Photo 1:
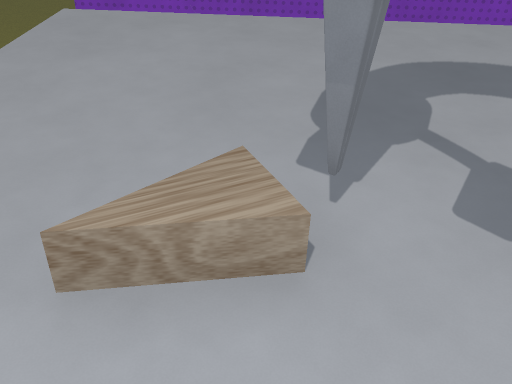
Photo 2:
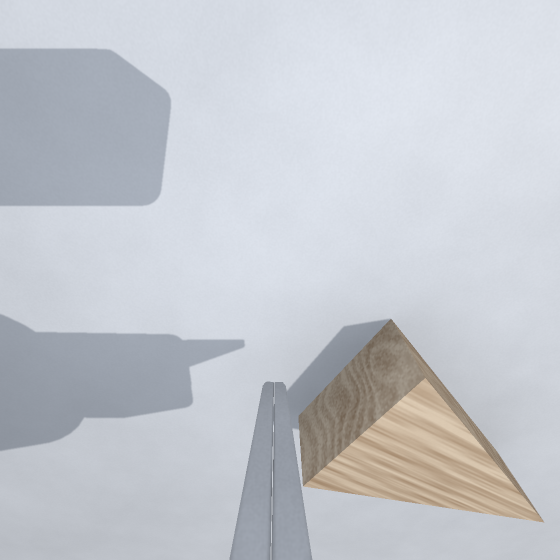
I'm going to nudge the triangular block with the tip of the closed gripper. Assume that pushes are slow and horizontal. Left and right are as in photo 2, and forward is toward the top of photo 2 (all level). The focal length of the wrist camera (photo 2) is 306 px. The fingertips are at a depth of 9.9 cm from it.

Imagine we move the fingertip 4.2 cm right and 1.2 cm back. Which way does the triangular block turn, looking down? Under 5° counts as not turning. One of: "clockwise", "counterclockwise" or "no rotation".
clockwise

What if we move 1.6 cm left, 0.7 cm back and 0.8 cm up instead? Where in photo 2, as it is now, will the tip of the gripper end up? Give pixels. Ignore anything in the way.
[223, 420]

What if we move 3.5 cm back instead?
[275, 454]

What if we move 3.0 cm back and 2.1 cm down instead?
[275, 400]
